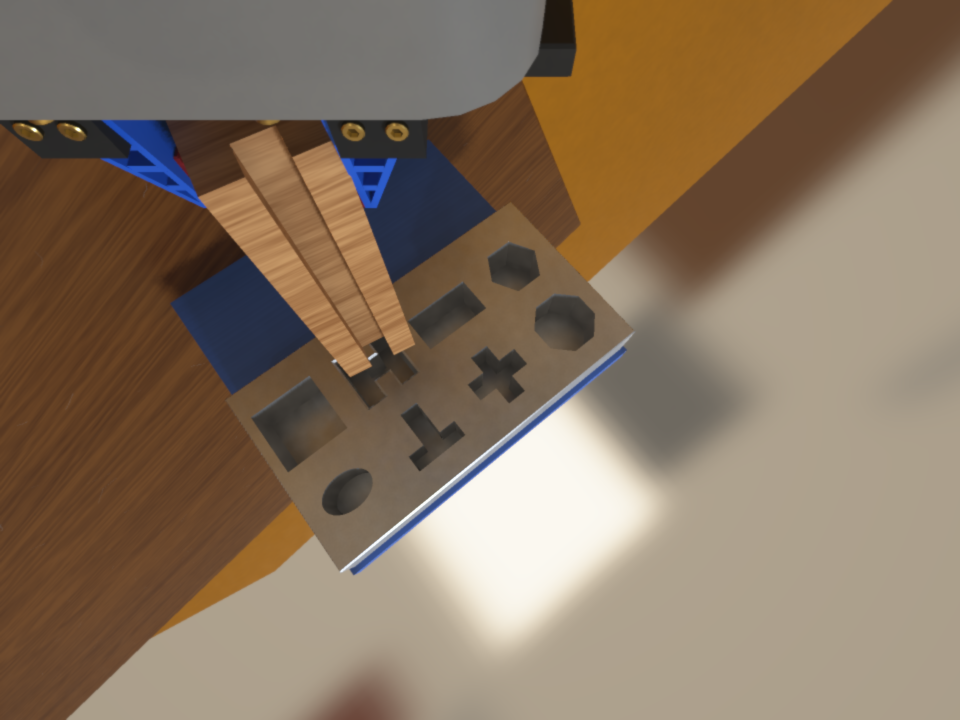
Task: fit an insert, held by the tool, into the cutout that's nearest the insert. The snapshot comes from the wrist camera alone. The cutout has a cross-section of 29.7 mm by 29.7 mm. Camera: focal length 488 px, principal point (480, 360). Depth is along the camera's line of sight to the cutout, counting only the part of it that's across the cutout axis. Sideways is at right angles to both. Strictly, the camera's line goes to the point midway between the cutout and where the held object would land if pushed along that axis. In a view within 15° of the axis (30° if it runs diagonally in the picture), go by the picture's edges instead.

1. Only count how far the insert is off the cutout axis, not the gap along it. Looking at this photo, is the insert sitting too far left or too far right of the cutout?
It's sitting too far right.
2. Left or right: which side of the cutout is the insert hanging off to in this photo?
right
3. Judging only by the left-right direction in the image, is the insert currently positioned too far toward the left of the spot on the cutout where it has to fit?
No
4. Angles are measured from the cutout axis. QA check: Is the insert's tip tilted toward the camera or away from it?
The tip is tilted 4° toward the camera.
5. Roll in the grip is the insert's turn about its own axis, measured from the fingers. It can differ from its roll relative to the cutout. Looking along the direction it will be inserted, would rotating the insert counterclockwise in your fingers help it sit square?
No
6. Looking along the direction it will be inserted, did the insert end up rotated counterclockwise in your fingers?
Yes
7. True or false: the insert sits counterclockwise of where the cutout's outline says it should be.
False.
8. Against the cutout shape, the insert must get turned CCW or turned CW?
CCW
